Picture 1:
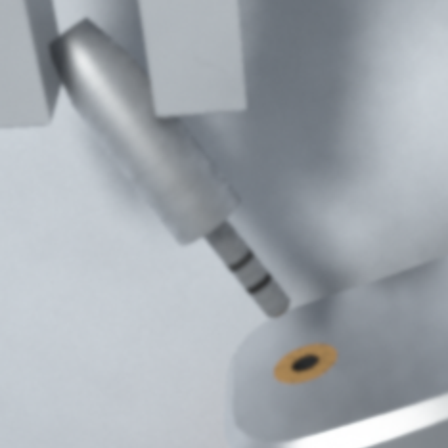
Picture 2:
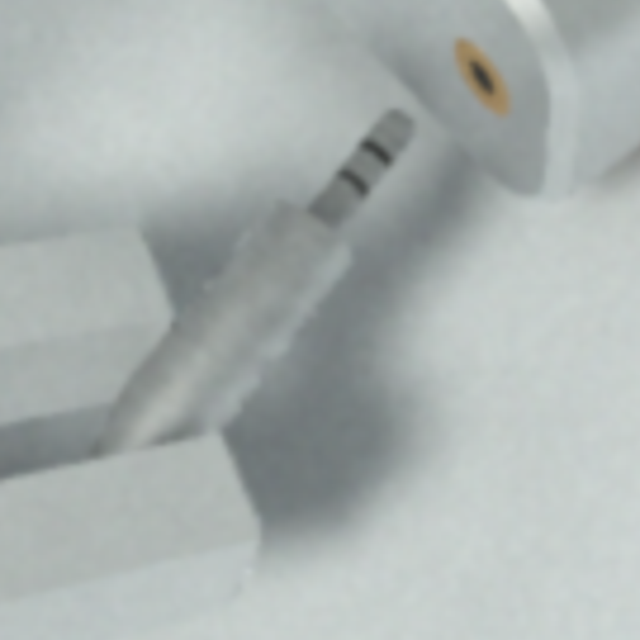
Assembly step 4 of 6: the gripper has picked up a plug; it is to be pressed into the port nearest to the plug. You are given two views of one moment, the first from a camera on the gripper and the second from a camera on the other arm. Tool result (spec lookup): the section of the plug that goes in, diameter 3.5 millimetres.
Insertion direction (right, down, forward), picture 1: [0.34, 0.93, 0.12]
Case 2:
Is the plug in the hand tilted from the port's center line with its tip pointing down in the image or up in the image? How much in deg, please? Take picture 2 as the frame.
Up, 17 degrees
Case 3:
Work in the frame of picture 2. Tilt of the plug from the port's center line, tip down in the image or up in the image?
Up
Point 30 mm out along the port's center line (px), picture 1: x=222, y=151
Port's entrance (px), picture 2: x=482, y=77
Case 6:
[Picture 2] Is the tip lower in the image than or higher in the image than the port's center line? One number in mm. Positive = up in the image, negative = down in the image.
0.8
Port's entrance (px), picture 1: x=305, y=363
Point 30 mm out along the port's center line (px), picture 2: x=216, y=252
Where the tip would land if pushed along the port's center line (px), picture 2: x=483, y=66
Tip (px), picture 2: x=403, y=118
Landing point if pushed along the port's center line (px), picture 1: x=305, y=371
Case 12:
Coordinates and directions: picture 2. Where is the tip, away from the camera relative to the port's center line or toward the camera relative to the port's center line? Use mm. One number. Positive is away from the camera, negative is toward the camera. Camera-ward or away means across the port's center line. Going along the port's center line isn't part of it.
-1.7
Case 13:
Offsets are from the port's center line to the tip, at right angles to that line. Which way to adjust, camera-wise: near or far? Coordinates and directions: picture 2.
Far.
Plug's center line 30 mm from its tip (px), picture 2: x=198, y=376
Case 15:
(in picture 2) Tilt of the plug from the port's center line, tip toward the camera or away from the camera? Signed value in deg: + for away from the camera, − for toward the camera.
4
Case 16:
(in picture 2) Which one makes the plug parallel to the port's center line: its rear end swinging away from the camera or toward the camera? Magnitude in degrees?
Away, 4 degrees
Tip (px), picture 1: x=281, y=311
